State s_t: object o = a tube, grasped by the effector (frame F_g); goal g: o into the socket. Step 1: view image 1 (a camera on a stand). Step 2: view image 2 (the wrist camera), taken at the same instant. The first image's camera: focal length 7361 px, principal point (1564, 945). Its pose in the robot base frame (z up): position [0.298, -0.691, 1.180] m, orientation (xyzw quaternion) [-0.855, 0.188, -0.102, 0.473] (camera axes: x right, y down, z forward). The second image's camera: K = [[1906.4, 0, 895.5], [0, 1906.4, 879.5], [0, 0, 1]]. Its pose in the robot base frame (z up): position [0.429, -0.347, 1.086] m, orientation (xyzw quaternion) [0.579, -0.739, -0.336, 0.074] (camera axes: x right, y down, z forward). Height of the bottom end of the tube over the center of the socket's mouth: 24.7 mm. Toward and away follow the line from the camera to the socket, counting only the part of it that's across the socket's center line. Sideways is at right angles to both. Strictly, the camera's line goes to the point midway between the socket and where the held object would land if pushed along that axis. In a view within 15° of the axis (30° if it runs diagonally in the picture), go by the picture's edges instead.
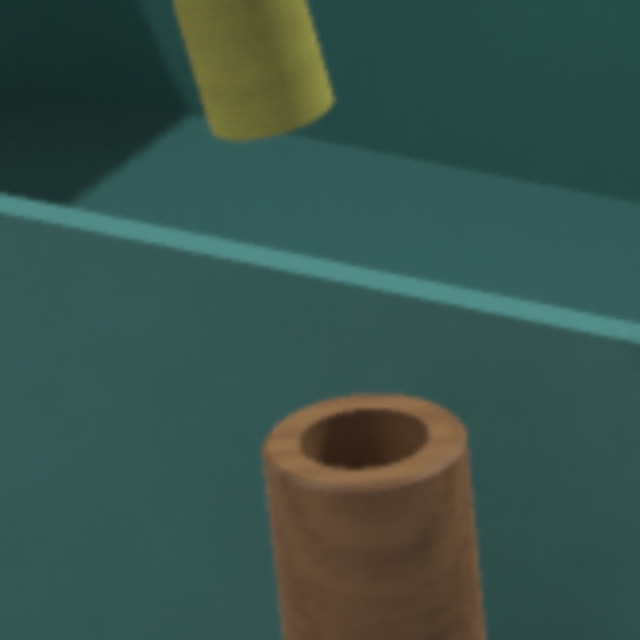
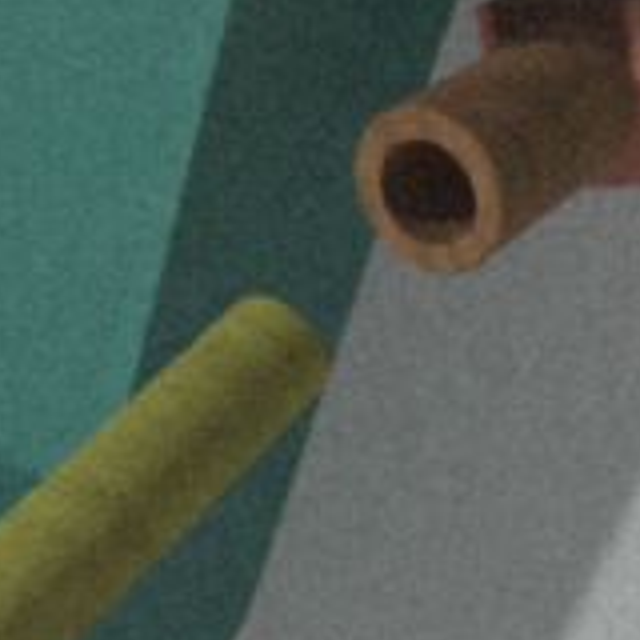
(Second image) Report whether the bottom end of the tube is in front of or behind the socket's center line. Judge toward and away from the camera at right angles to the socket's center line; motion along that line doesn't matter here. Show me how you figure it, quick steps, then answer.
The second image: tip at (279, 347), socket at (427, 193)
The first image: tip at (271, 113), socket at (364, 438)
Let g be the gap along the axis, d the offset away from the second image's camera, and s the offset downward in the second image
s ≈ 3.2 mm
In the second image it looks 15.7 mm out along the axis: 0.56 g + 0.83 d - 0.01 s = 15.7
In the first image it looks 22.1 mm out along the axis: 0.88 g + 0.41 d - 0.21 s = 22.1
Solving: g = 24.9 mm, d = 2.2 mm
Answer: behind
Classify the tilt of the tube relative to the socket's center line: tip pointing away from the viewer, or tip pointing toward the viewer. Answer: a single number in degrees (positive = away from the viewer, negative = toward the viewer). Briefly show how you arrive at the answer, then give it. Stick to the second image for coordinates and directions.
Tip at (279, 347)
30 mm back along its center line: (30, 589)
If it were straight, that would be at (27, 524)
The difference has a component of 46.1 px away from the viewer
At about 10.71 px/mm, that's 46.1 / 10.71 = 4.3 mm
Its tail end leans asin(4.3 / 30) = 8° that way, so its tip points toward the viewer
Answer: -8
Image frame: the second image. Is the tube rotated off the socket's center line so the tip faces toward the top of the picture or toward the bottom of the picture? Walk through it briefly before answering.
Tip at (279, 347)
30 mm back along its center line: (30, 589)
If it were straight, that would be at (27, 524)
The difference has a component of 56.8 px toward the bottom of the picture
At about 16.9 px/mm, that's 56.8 / 16.9 = 3.4 mm
Its tail end leans asin(3.4 / 30) = 7° that way, so its tip points toward the top of the picture
Answer: up
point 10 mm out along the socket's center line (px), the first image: (350, 308)
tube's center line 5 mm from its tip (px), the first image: (251, 44)
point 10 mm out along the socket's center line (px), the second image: (368, 232)
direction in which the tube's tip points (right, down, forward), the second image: [0.33, -0.70, 0.63]
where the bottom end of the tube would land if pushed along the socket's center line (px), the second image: (432, 240)
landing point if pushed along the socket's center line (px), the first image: (306, 440)
